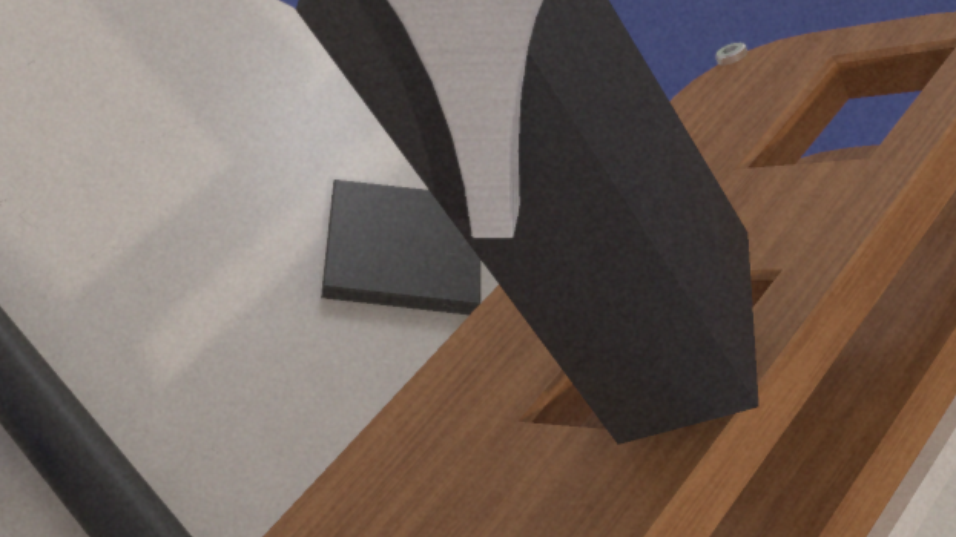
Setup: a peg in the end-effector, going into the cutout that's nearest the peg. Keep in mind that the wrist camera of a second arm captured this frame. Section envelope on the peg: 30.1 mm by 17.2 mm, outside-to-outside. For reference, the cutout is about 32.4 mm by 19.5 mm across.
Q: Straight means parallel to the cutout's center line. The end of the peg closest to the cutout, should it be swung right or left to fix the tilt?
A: It should be swung left.

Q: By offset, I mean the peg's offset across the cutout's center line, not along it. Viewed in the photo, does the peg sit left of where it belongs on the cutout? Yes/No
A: No

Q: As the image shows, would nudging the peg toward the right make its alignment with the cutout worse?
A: Yes

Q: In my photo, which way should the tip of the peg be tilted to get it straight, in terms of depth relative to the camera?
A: Toward the camera

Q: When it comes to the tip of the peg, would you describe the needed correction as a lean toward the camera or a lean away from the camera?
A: Toward

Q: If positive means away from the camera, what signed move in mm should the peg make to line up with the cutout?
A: +10.6 mm

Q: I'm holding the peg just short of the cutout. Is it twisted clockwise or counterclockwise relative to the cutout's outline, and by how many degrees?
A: Counterclockwise, 25.0 degrees.

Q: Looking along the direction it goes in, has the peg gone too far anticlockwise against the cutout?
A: Yes

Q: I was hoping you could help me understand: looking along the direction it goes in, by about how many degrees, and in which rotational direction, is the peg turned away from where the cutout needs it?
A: 25.0° counterclockwise
